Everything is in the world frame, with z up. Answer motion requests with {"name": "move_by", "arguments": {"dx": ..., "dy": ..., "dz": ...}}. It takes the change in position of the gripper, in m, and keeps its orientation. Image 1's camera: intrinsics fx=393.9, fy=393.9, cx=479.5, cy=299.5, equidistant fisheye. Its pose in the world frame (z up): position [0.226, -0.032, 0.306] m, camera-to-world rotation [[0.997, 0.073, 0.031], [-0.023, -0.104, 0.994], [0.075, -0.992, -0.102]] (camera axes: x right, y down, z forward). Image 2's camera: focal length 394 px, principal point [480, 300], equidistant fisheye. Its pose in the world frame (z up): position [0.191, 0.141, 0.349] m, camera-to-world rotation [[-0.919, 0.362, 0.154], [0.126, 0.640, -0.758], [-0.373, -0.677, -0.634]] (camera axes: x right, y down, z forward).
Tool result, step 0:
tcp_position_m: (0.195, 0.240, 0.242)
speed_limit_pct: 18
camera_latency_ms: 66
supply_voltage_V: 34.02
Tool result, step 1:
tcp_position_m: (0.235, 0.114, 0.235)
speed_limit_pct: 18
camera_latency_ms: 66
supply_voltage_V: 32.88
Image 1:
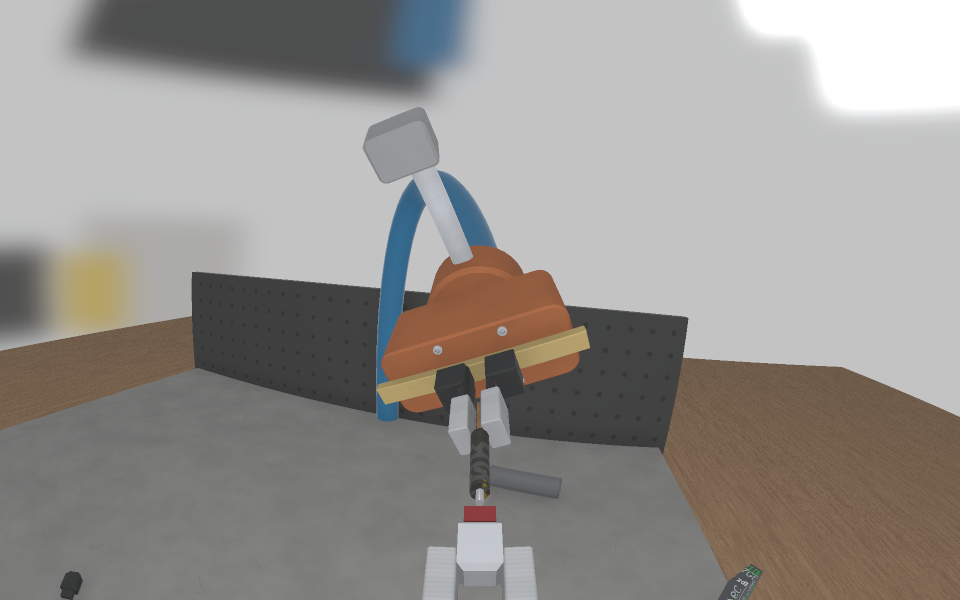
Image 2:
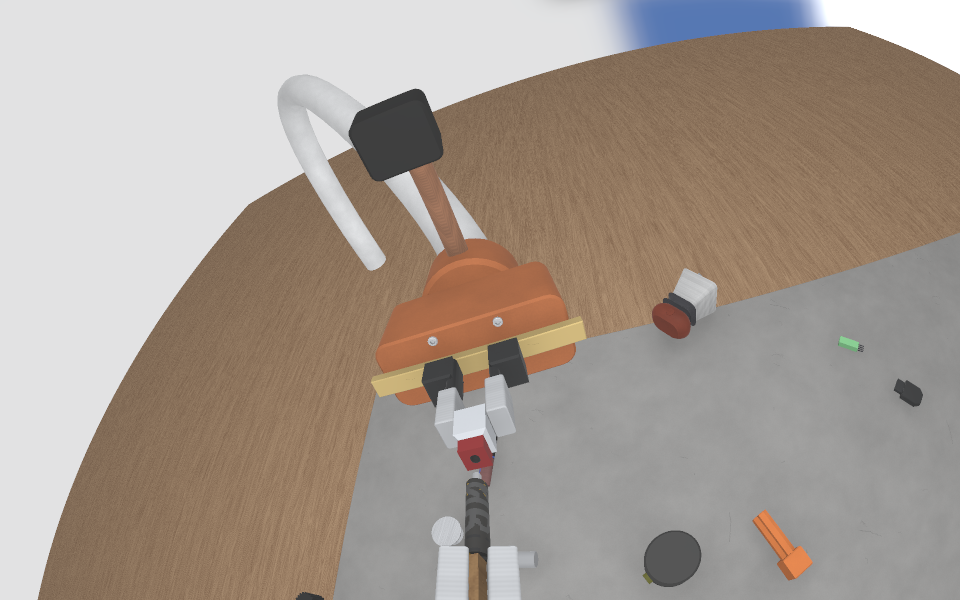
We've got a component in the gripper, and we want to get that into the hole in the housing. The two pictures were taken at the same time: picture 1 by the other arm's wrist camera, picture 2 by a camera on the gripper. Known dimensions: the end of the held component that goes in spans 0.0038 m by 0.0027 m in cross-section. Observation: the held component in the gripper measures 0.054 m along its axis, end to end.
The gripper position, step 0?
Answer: (0.195, 0.240, 0.242)
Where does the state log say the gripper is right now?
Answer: (0.235, 0.114, 0.235)
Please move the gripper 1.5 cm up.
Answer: {"name": "move_by", "arguments": {"dx": 0.000, "dy": 0.000, "dz": 0.015}}
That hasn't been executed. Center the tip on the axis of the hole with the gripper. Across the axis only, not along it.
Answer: {"name": "move_by", "arguments": {"dx": 0.000, "dy": 0.000, "dz": 0.002}}
